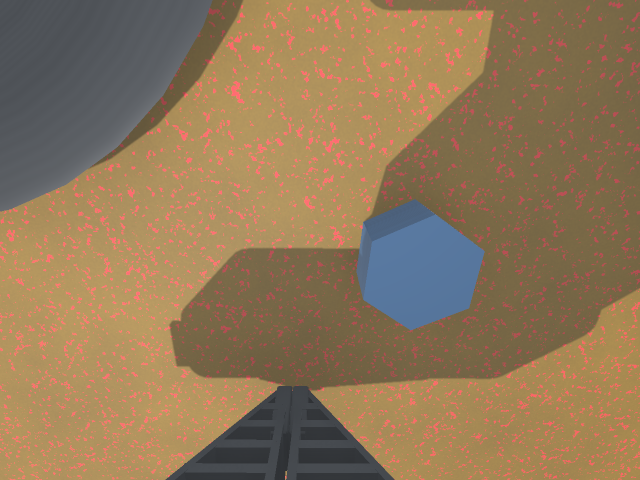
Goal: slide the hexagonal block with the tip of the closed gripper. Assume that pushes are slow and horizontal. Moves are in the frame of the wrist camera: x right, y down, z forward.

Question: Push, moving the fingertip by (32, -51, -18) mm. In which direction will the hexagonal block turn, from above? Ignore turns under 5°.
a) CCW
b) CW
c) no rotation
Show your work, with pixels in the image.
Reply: The push goes from (293, 403) to (391, 269).
In the image, it goes mostly up.
The center of mass is at (413, 262).
The push's line passes left of the center of mass.
Pushing up, left of the center of mass, turns it clockwise.
Answer: b
